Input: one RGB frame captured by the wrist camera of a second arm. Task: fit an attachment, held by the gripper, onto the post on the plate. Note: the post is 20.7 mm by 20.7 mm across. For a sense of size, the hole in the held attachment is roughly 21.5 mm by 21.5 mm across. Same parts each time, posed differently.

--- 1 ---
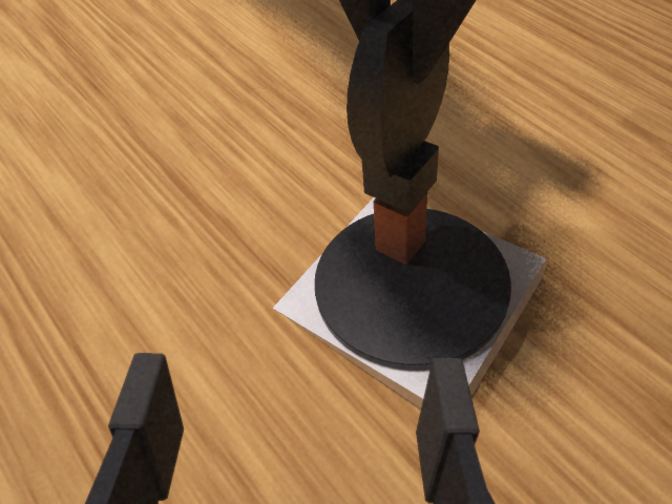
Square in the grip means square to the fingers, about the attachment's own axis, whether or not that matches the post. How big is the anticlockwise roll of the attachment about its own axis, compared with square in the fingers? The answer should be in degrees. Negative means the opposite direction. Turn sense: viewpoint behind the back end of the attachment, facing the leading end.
0

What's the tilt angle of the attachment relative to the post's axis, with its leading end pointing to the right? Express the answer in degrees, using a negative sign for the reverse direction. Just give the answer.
0
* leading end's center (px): [400, 186]
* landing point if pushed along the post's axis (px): [400, 196]

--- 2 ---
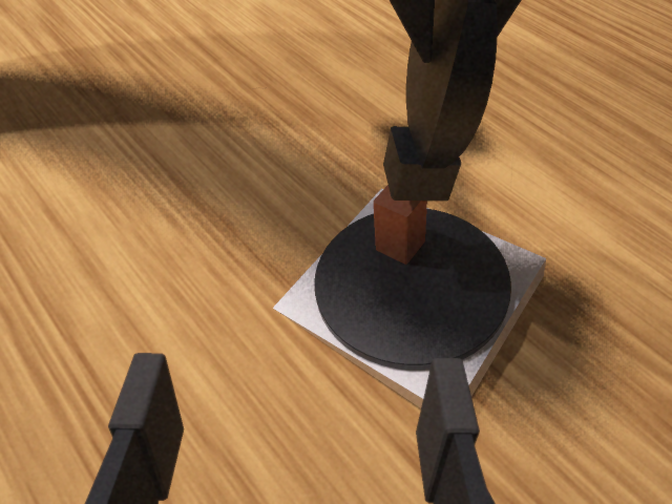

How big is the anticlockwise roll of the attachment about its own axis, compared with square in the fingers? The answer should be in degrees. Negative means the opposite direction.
0

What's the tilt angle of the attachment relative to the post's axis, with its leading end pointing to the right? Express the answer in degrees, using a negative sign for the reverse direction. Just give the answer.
-11
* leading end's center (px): [415, 181]
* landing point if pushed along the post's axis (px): [414, 209]

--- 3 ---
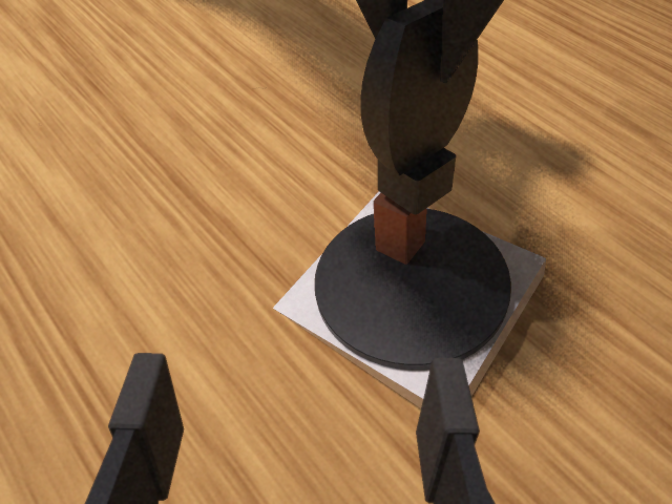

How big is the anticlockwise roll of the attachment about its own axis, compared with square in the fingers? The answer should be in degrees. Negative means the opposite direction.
-19

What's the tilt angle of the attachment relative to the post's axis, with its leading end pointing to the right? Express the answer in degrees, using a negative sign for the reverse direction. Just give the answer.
-2
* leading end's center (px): [414, 189]
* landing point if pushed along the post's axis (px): [414, 197]

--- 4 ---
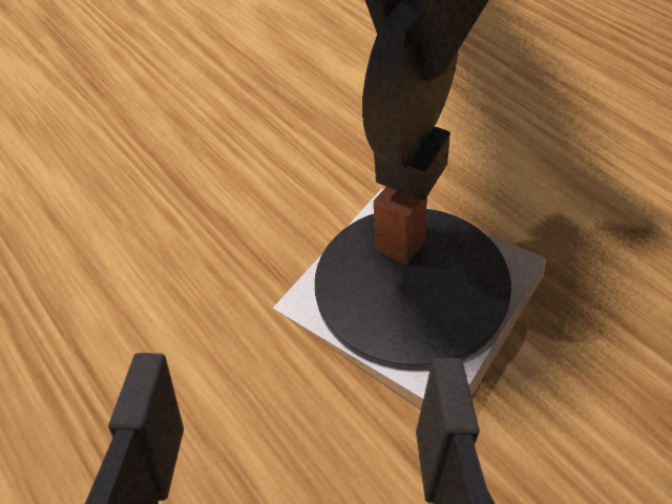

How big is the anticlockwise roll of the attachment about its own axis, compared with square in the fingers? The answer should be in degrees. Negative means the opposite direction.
+22

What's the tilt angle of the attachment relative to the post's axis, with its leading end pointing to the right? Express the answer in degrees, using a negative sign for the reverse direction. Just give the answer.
+1
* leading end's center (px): [411, 172]
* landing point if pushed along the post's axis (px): [411, 190]

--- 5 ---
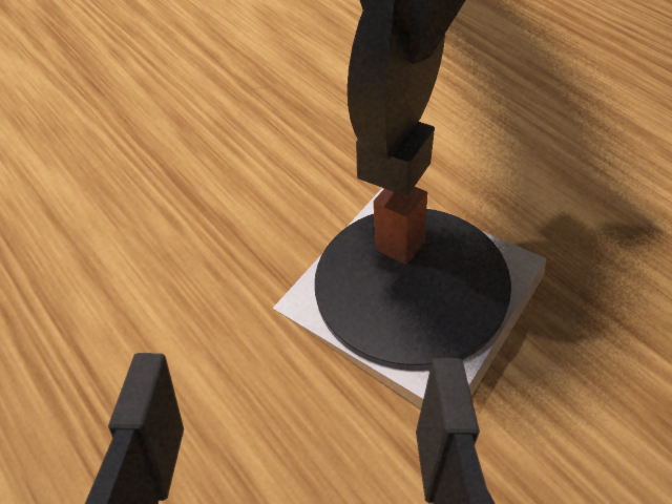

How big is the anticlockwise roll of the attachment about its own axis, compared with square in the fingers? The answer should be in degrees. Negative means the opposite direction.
+24

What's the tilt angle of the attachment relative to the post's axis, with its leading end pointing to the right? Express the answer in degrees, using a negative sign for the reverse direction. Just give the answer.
-2
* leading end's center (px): [394, 170]
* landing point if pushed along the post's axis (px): [394, 199]

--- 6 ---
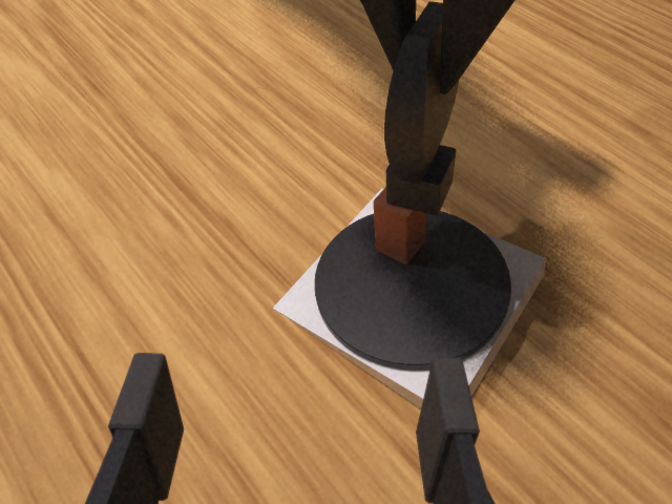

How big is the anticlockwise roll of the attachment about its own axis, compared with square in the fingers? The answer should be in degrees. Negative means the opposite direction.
+12

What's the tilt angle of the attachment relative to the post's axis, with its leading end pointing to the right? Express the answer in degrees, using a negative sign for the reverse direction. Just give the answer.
-1
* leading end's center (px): [419, 191]
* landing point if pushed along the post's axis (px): [419, 191]

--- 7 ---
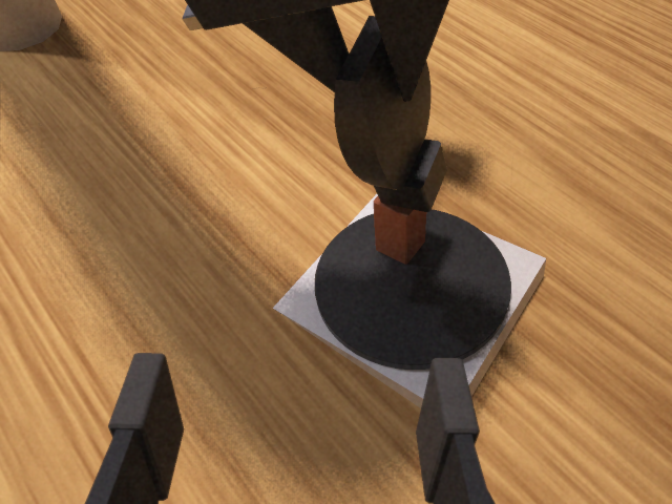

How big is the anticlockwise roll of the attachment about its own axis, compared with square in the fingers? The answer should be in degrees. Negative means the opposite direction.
-16

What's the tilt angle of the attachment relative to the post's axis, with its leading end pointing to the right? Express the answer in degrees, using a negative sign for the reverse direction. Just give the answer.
+12
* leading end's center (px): [413, 185]
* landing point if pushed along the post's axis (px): [413, 192]

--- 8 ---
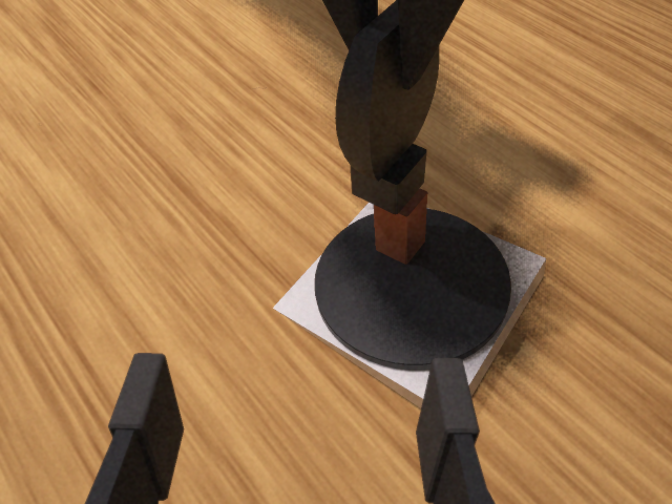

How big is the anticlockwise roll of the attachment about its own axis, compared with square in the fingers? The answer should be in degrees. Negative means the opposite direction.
0

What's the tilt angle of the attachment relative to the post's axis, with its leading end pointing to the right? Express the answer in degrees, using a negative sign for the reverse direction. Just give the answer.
-2
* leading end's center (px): [388, 187]
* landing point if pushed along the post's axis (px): [388, 196]
